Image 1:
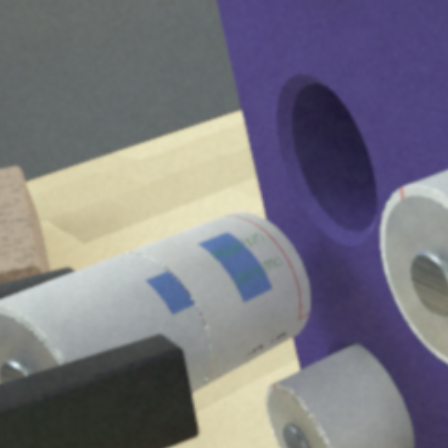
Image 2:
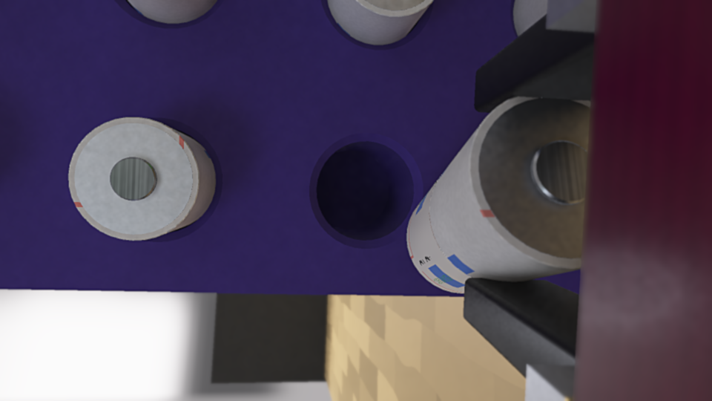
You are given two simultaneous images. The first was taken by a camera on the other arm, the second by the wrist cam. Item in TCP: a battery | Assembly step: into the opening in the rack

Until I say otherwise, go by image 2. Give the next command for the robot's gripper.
Swing the battery's tail end 15.7° down in the image and 8.8° away from the camera, pivoting on its tip. Move the battery 6.9 mm up in the image and 22.8 mm toward the camera. Then slide it straight in.
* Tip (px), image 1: (259,277)
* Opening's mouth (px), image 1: (324,163)
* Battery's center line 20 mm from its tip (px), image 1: (179,314)
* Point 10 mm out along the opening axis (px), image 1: (276,179)
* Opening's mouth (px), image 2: (367,191)
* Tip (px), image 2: (458,239)
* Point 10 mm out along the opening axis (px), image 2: (374,191)
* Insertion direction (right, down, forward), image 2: [-0.15, -0.03, 0.99]
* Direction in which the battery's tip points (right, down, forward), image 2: [-0.06, 0.27, 0.96]
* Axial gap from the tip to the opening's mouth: 12.3 mm
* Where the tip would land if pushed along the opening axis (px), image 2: (441,234)
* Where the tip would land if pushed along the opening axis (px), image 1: (313,256)
